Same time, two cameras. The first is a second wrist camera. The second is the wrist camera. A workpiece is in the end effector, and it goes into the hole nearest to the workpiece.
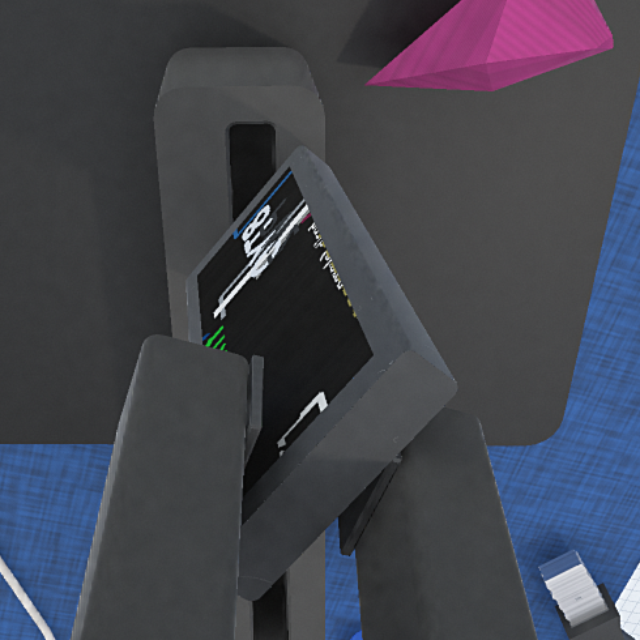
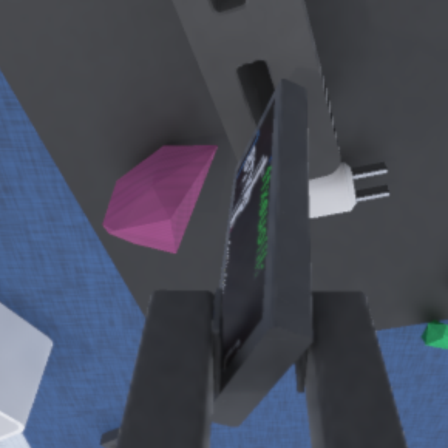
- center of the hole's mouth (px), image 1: (255, 214)
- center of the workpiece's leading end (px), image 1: (257, 226)
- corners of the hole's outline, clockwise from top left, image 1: (228, 125), (275, 124), (279, 296), (236, 297)
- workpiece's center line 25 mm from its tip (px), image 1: (269, 270)
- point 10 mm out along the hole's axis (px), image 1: (256, 231)
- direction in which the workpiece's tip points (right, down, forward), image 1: [-0.18, -0.43, 0.89]
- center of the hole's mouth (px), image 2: (268, 119)
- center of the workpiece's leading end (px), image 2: (268, 133)
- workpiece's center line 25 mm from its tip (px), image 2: (265, 179)
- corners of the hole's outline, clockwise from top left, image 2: (234, 68), (265, 59), (298, 163), (271, 170)
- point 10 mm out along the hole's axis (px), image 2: (269, 134)
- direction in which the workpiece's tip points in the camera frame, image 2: [0.01, -0.72, 0.70]
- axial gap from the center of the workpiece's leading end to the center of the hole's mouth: 8.4 mm
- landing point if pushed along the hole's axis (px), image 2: (268, 120)
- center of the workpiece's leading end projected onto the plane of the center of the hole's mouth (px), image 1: (256, 213)

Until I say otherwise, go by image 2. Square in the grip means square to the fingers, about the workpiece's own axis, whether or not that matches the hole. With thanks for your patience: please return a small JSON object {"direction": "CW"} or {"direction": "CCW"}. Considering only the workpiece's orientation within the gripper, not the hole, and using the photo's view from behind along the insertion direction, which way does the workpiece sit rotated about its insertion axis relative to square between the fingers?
{"direction": "CW"}

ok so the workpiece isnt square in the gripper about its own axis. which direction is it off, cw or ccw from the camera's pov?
cw

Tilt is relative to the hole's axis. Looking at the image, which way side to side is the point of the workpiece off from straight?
Right

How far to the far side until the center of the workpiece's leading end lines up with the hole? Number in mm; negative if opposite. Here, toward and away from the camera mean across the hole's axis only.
-0.4

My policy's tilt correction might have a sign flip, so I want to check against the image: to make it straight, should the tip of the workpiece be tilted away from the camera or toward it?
The tip should be tilted away from the camera.

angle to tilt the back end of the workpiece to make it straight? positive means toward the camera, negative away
+3°

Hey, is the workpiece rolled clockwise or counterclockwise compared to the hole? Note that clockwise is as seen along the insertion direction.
clockwise
